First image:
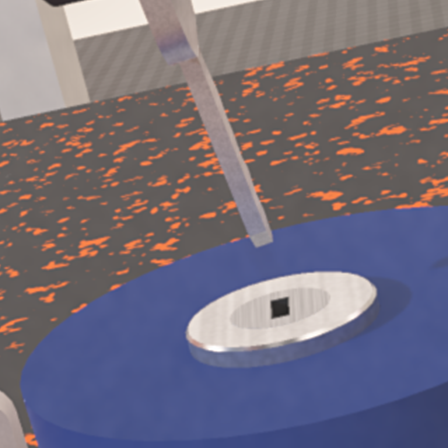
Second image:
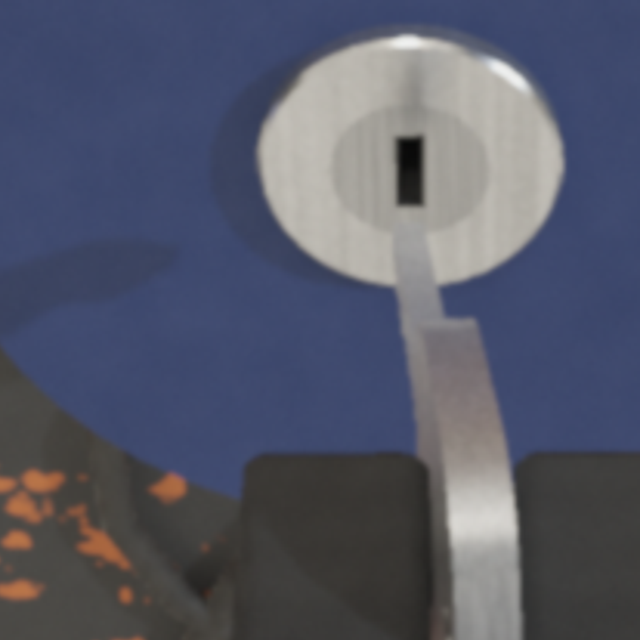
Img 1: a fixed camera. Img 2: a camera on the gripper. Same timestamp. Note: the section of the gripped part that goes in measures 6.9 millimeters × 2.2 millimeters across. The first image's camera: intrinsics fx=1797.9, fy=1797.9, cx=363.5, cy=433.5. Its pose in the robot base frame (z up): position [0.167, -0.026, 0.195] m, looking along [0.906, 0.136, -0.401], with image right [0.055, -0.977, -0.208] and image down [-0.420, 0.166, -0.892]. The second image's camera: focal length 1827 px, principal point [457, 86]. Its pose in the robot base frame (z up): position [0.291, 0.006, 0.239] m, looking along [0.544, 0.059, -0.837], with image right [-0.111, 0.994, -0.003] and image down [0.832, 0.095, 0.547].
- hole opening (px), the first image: [280, 308]
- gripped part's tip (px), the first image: [264, 240]
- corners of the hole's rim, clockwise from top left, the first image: [270, 300], [288, 296], [290, 315], [270, 319]
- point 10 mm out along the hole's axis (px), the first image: [261, 232]
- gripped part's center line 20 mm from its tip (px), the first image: [207, 98]
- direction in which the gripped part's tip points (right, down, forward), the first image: [0.30, 0.77, 0.57]
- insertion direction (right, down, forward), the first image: [0.21, 0.89, 0.40]
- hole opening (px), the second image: [410, 171]
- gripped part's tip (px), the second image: [407, 246]
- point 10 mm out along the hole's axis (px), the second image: [407, 249]
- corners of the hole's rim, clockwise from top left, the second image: [394, 134], [424, 134], [425, 206], [396, 206]
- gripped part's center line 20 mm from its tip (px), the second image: [431, 381]
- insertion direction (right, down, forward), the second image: [0.00, -0.55, 0.84]
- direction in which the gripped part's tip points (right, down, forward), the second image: [-0.11, -0.36, 0.93]
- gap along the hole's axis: 8.8 mm
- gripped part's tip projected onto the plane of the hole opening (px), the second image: [410, 178]
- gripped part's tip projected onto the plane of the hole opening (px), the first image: [280, 306]

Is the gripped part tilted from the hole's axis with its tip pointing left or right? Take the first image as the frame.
right

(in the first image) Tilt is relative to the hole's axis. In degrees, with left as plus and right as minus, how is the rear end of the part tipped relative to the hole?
+7°

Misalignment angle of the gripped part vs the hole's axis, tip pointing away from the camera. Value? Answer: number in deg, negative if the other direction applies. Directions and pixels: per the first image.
11

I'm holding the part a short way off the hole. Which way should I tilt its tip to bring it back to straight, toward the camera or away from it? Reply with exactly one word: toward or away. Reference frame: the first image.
toward
